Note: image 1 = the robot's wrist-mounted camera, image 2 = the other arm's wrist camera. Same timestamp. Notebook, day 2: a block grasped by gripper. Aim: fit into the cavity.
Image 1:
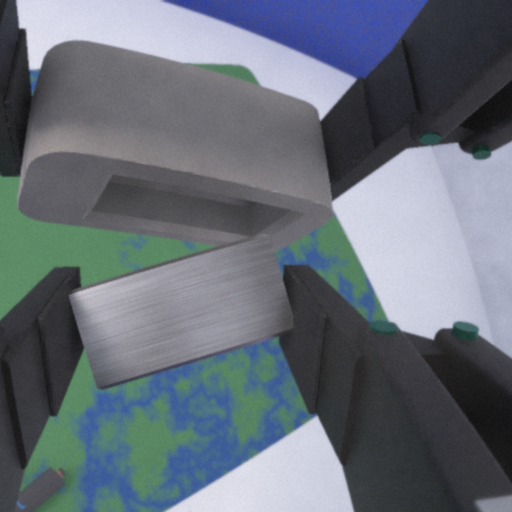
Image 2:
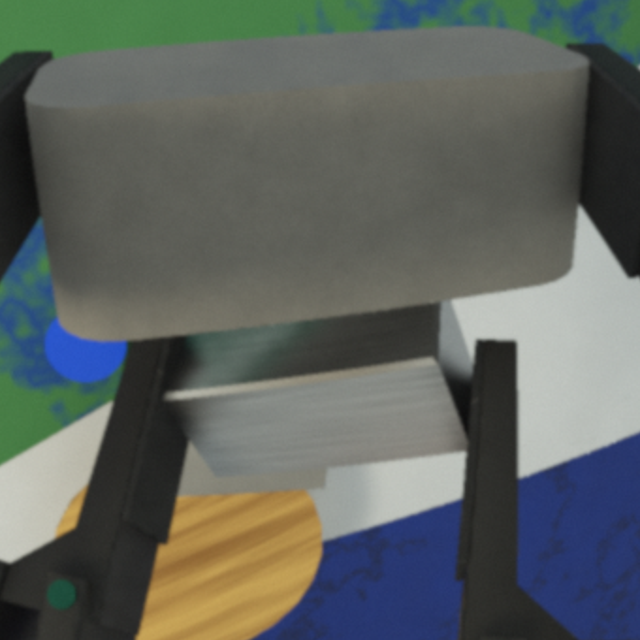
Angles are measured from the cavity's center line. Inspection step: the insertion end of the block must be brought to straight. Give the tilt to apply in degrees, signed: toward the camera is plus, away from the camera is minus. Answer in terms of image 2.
-11°
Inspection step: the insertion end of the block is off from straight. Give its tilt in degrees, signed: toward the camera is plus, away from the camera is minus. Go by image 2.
11°
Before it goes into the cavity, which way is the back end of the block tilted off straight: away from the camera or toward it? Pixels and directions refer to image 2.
The back end is tilted 11° away from the camera.
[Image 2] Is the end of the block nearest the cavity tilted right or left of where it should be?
left
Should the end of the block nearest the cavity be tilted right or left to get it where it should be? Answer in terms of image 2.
right
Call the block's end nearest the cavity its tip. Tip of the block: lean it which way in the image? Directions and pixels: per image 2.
Right
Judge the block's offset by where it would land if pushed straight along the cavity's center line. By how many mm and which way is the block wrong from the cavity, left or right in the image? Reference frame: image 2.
6.5 mm left
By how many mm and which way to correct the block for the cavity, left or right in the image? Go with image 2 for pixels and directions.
6.5 mm right
